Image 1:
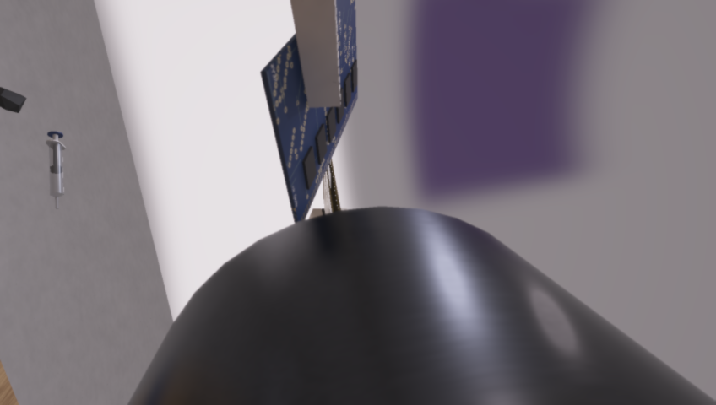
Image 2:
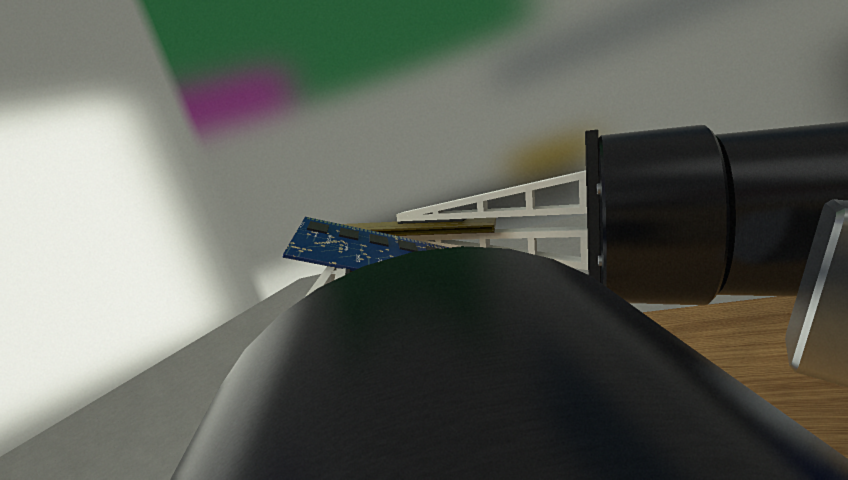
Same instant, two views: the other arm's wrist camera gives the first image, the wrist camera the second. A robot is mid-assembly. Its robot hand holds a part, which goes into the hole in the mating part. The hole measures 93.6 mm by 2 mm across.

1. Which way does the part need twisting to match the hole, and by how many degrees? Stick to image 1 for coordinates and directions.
Counterclockwise, 19°

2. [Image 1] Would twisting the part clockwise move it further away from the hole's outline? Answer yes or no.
Yes

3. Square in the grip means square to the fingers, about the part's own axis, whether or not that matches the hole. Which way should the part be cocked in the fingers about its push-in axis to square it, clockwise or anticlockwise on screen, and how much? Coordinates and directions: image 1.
anticlockwise, 14°

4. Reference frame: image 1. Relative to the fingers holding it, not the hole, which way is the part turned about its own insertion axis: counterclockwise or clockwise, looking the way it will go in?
Clockwise

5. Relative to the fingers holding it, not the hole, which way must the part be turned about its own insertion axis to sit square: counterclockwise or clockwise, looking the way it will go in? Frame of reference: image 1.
Counterclockwise

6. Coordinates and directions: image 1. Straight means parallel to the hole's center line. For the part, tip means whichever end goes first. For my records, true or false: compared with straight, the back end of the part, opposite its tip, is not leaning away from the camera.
True

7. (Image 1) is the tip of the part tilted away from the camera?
yes

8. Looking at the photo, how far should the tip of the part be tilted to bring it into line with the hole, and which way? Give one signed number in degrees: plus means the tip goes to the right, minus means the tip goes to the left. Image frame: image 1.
-5°
